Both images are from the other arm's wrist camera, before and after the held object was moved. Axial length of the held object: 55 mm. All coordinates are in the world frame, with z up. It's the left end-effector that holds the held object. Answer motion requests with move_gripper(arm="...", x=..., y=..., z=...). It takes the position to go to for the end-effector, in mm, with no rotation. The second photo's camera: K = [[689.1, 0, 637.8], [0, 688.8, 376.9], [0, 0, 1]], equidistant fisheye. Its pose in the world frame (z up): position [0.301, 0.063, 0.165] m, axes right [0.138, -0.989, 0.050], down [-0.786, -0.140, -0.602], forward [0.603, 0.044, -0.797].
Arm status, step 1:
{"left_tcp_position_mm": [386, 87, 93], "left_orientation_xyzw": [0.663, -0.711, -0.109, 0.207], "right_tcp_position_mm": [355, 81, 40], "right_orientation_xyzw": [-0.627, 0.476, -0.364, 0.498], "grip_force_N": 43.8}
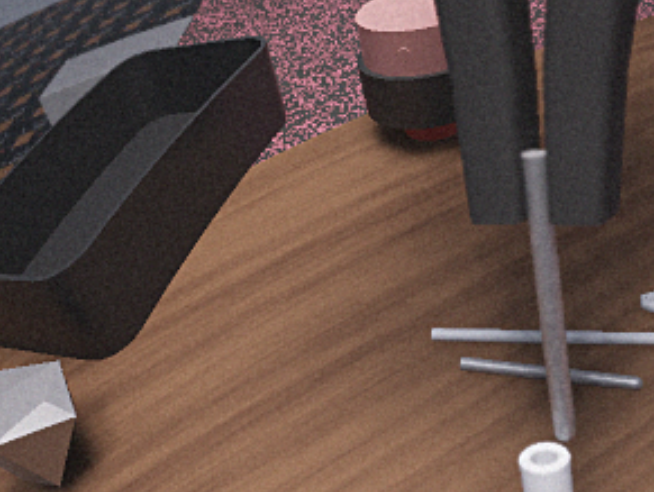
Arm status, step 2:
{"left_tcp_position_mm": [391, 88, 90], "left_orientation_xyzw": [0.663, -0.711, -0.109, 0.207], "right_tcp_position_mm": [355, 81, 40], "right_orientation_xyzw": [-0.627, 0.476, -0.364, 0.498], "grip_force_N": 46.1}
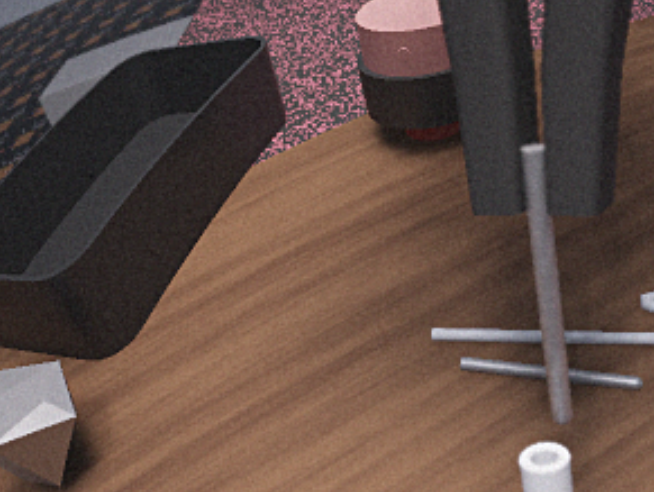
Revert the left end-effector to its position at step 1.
move_gripper(arm="left", x=386, y=87, z=93)
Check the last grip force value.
46.1 N
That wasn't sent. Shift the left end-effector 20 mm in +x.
move_gripper(arm="left", x=411, y=88, z=90)
